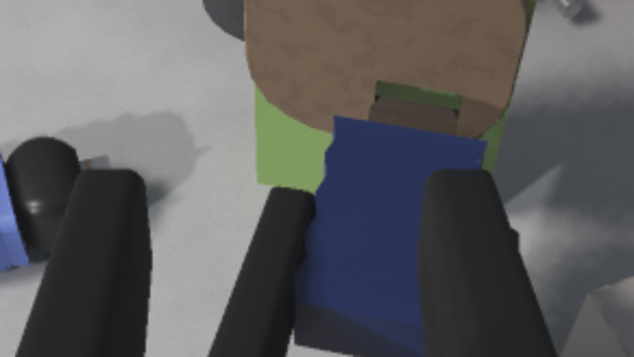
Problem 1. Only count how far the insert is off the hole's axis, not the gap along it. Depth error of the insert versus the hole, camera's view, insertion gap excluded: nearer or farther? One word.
nearer
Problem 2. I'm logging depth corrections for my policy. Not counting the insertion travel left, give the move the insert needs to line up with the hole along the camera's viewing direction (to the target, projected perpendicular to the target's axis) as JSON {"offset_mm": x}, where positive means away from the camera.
{"offset_mm": 4.3}
